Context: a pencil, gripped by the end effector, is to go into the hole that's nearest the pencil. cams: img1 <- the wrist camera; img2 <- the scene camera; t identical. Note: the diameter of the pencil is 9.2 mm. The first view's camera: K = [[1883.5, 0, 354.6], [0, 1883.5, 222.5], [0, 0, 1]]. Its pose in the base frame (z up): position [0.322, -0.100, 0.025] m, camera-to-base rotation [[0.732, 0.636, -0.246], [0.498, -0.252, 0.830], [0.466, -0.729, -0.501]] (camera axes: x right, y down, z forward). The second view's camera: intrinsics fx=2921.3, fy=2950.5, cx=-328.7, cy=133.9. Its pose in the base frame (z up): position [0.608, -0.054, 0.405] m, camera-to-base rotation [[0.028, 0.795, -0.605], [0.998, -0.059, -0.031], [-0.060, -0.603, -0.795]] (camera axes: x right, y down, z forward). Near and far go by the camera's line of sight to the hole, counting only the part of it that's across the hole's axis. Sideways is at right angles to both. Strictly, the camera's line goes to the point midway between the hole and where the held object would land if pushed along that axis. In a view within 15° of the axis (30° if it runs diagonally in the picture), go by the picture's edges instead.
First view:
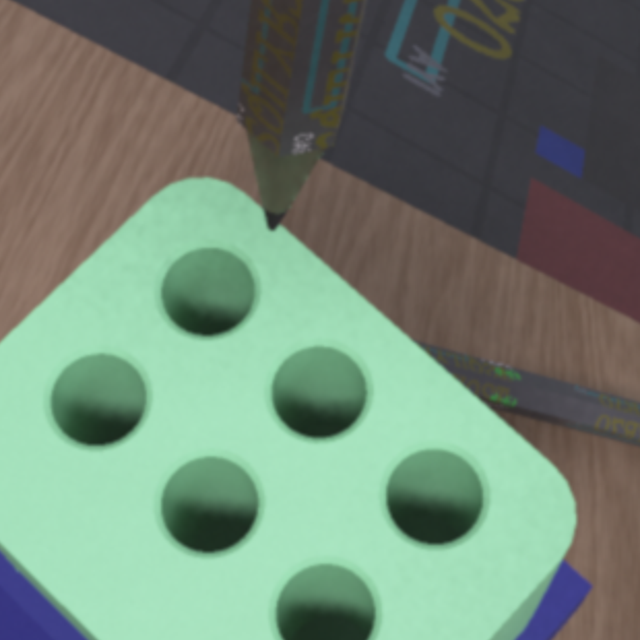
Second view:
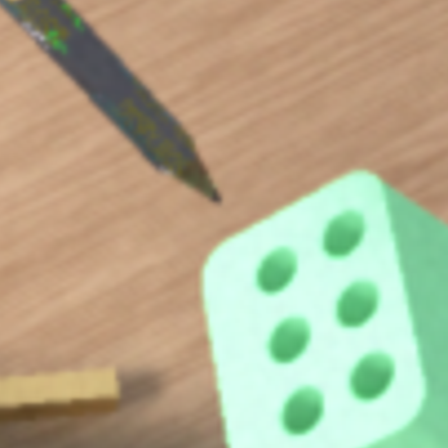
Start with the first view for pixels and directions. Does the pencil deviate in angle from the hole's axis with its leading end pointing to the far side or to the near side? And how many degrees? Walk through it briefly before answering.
If it were straight, the pencil would be seen about 21° from end-on
It's seen about 30° from end-on
Its back end leans 30 - 21 = 9° to the far side, so its leading end points to the near side
Answer: near side, 9 degrees
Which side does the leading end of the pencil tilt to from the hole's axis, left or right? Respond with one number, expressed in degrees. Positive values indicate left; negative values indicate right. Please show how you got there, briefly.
Leading end at (272, 226)
30 mm back along its center line: (305, 26)
If it were straight, that would be at (255, 80)
The difference has a component of 54.4 px right
At about 13.49 px/mm, that's 54.4 / 13.49 = 4.0 mm
Its back end leans asin(4.0 / 30) = 8° that way, so its leading end points left
Answer: 8
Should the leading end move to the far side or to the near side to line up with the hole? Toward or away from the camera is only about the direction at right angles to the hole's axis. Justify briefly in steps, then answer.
The first view: leading end at (272, 226), hole at (318, 390)
The second view: leading end at (220, 202), hole at (356, 302)
Let g be the gap along the axis, d the offset away from the first view's camera, and s the offset to the right in the first view
s ≈ -3.1 mm
In the first view it looks 14.7 mm out along the axis: 0.28 g + 0.96 d + 0.03 s = 14.7
In the second view it looks 31.8 mm out along the axis: 0.68 g + 0.13 d - 0.72 s = 31.8
Solving: g = 42.9 mm, d = 2.9 mm
Answer: near side
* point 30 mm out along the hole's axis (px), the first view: (313, 301)
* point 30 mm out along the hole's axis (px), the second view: (265, 245)
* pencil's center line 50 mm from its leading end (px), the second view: (96, 70)
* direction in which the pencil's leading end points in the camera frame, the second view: [0.58, 0.50, 0.65]
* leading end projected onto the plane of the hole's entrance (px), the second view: (351, 285)
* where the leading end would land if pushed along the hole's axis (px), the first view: (288, 366)
